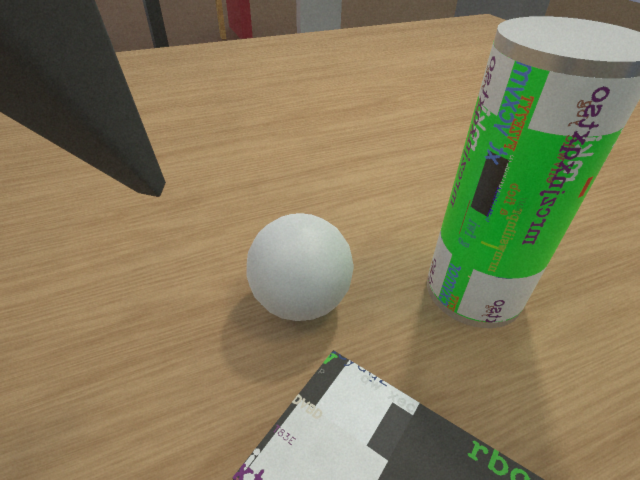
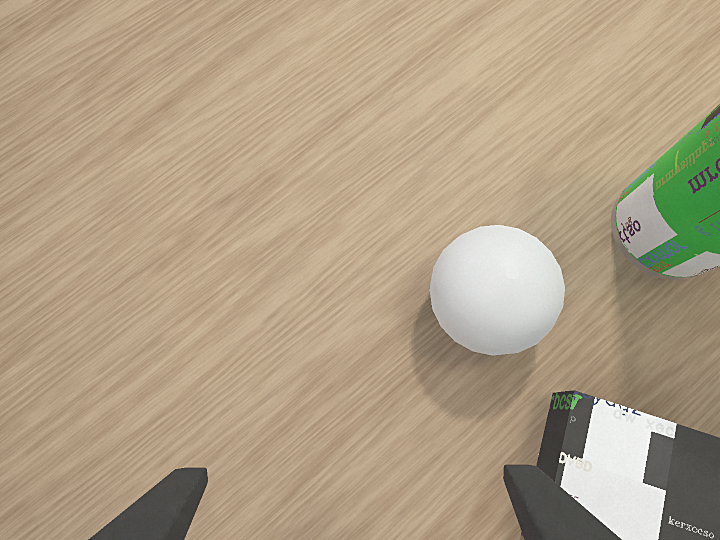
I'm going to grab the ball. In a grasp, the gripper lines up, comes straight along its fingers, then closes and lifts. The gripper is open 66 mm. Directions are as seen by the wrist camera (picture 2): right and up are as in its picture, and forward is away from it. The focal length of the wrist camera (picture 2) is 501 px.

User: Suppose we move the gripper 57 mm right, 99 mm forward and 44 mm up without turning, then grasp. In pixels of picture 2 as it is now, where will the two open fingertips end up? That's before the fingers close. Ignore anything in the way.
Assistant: (413, 274) and (571, 271)

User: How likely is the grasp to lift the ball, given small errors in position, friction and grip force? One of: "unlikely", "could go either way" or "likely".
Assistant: likely

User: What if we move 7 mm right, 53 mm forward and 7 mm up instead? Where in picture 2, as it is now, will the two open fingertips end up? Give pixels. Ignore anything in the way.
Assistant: (278, 388) and (479, 385)

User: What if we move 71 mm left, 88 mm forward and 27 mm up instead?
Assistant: (98, 316) and (262, 313)

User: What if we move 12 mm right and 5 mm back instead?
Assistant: (256, 484) and (567, 482)
